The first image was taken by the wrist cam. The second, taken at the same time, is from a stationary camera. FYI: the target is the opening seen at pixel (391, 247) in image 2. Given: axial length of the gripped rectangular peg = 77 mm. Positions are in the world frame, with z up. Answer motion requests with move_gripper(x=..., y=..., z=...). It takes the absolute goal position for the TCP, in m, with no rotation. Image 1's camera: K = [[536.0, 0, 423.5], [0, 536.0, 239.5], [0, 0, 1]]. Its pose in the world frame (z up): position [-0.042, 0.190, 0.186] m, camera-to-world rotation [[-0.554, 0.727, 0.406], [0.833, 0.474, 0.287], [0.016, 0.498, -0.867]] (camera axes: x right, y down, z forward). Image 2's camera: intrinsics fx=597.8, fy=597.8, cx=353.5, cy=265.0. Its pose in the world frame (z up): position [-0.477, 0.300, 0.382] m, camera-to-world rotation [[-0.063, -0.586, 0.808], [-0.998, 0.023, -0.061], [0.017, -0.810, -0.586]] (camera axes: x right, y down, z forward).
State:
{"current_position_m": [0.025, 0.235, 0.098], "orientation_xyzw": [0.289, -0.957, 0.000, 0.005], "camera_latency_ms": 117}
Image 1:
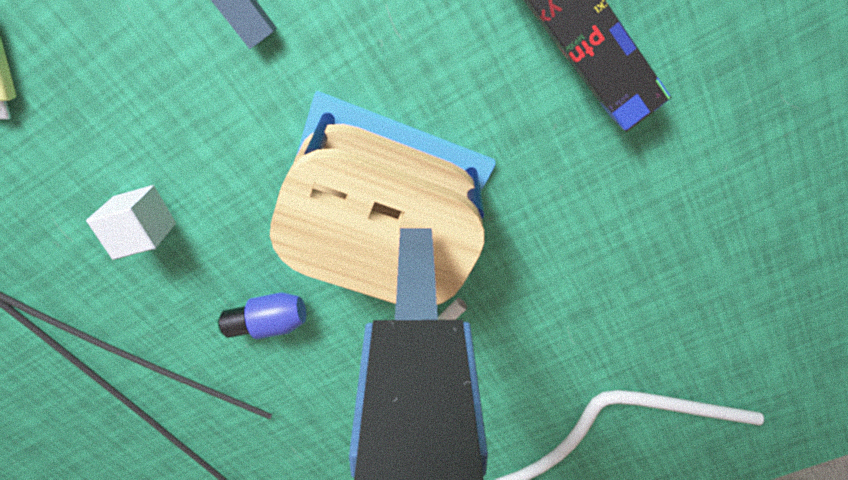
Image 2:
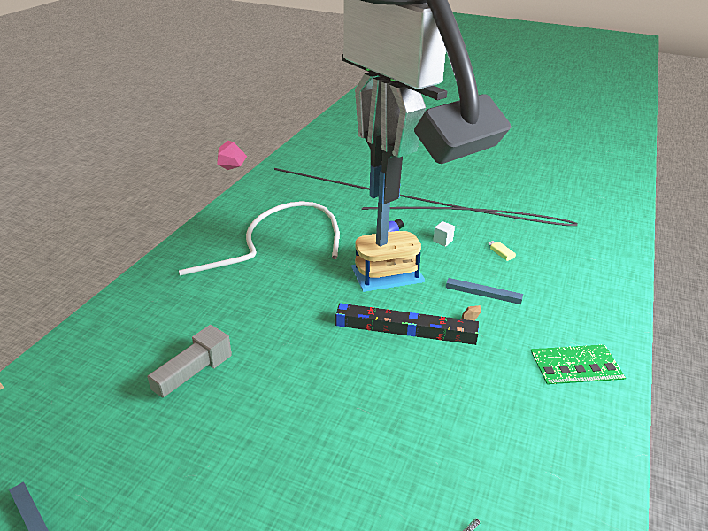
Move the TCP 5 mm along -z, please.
move_gripper(x=0.025, y=0.235, z=0.093)
